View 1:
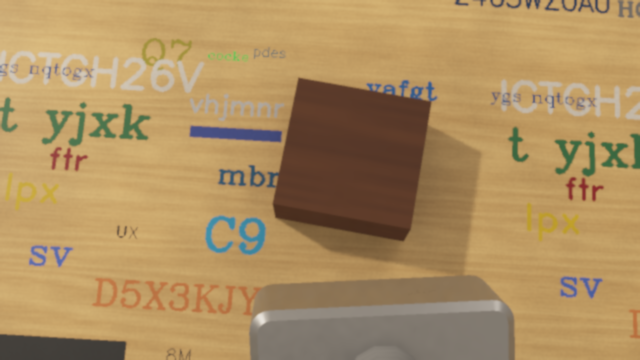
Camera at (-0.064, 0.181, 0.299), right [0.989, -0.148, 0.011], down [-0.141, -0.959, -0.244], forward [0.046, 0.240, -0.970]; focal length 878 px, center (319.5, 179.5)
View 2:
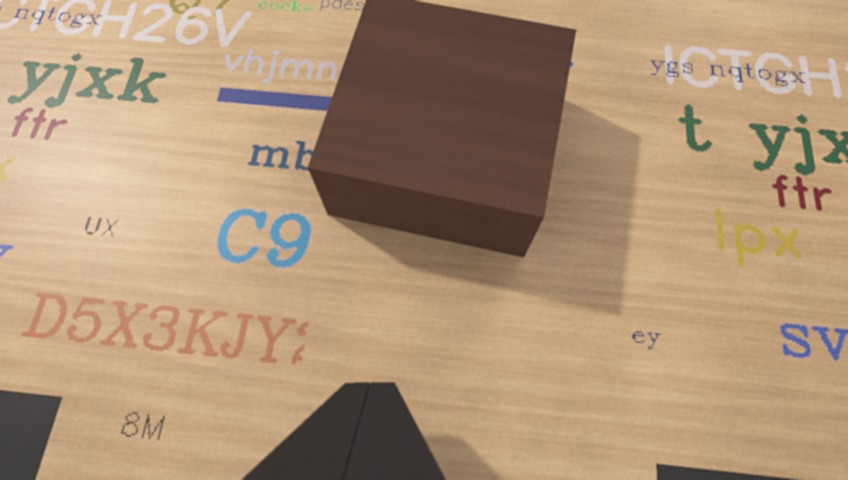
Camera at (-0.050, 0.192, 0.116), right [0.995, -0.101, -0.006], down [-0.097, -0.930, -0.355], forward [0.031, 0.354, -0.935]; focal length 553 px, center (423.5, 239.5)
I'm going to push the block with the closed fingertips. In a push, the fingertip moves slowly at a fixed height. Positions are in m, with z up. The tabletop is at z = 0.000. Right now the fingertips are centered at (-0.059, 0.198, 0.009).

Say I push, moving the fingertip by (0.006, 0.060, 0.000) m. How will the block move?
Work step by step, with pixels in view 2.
The push goes from (372, 421) to (382, 136).
In view 2, it goes mostly up.
The center of mass is at (446, 126). Projected to the push's height, it's at (446, 131).
The push's line passes left of the center of mass.
Pushing up, left of the center of mass, turns it clockwise.
Answer: It slides, and turns clockwise by about 30° (seen from above).
